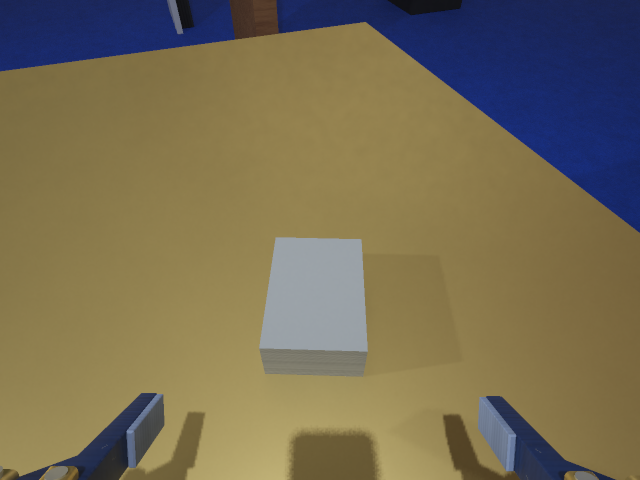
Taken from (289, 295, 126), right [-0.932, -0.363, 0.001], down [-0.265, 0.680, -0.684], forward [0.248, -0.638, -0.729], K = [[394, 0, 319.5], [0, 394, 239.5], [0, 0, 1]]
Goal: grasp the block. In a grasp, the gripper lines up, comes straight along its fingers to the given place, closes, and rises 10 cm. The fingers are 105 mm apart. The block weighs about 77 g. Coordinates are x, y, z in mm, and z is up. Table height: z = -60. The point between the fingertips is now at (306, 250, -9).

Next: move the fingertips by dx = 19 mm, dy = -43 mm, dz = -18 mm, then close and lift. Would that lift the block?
No

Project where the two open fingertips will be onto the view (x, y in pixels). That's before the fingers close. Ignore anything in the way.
(199, 318) and (432, 319)

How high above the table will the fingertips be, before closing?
33 mm

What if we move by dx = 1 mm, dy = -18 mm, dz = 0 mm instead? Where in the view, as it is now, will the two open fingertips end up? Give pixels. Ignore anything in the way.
(193, 361) and (481, 364)

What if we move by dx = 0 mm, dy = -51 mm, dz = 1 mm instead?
(238, 292) and (491, 294)

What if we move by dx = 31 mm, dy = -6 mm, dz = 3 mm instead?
(100, 357) and (392, 359)

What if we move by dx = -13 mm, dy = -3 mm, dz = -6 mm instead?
(206, 422) and (514, 425)

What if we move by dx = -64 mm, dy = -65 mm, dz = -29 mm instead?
(388, 349) and (620, 351)

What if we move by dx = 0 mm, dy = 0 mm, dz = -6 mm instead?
(169, 415) and (472, 418)

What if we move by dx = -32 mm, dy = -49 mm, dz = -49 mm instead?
(310, 374) and (526, 376)
